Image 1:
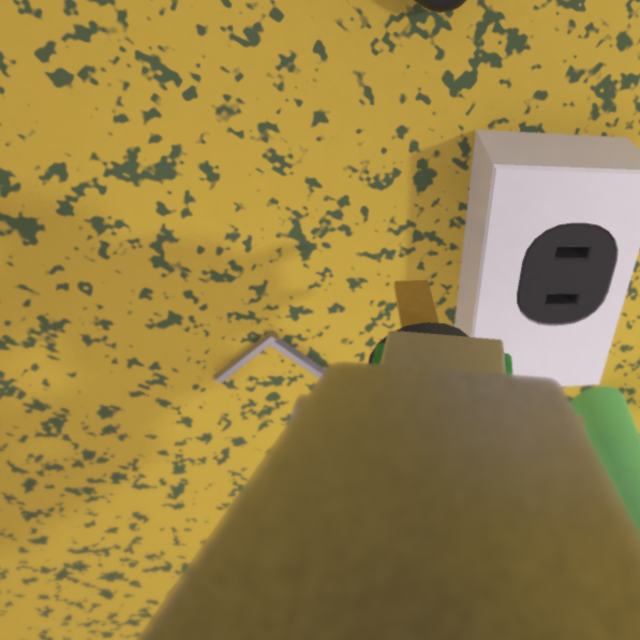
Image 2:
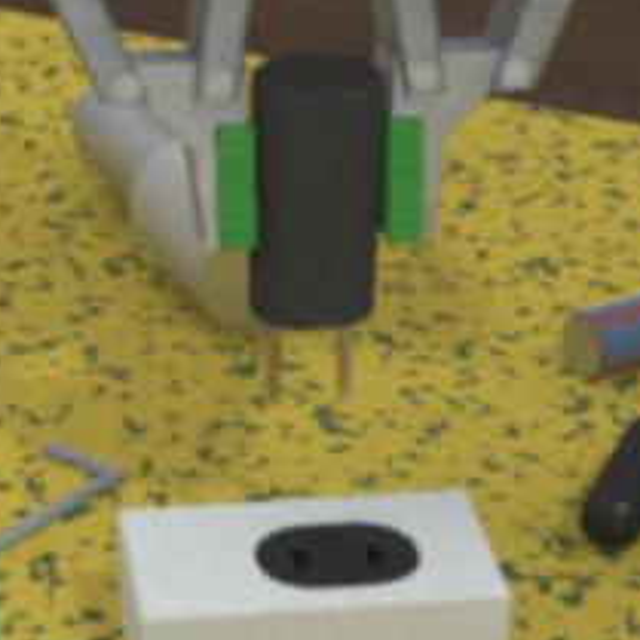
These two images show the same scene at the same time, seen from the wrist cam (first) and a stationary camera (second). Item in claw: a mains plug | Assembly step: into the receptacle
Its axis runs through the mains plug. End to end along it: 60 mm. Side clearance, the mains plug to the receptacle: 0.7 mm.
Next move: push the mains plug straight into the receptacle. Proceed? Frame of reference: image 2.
Not yet. Tilt the mains plug's back end 3° away from the camera, pivoting on its tip. Move the mains plug 5.7 mm right and 36.1 mm toward the camera. Then guide it straight in.
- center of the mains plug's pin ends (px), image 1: [409, 309]
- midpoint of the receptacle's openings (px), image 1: [567, 277]
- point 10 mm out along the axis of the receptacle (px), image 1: [581, 303]
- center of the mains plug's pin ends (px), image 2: [308, 395]
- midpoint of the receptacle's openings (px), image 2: [337, 554]
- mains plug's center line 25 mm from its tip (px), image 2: [312, 267]
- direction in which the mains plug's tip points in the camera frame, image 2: [-0.02, 0.80, 0.59]
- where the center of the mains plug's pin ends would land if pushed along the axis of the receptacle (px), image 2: [307, 454]
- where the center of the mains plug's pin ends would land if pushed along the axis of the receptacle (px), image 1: [405, 276]
